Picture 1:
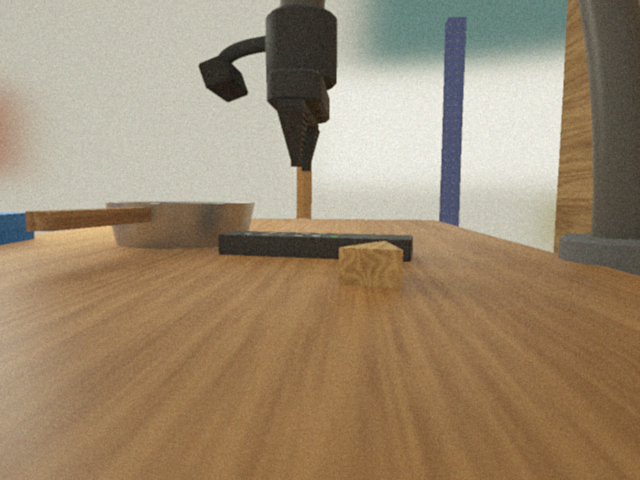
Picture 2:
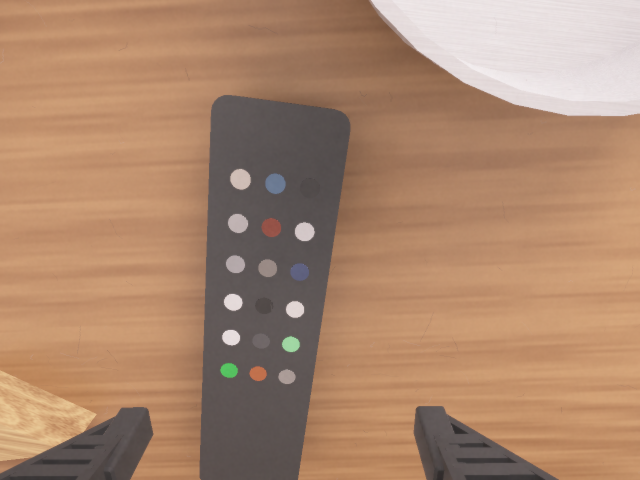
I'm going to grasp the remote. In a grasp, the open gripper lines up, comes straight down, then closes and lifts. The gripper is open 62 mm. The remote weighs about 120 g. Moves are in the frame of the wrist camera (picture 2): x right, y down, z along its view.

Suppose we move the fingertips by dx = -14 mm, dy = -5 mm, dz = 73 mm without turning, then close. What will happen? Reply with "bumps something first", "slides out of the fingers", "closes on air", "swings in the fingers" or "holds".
holds
